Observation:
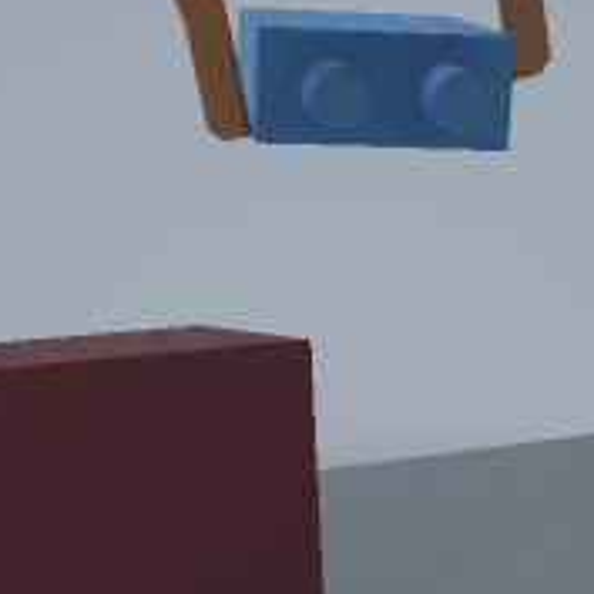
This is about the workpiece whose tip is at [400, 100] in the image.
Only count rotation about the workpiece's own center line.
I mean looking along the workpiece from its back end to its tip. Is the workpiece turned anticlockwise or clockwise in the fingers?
Anticlockwise

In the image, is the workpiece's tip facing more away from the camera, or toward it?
Toward
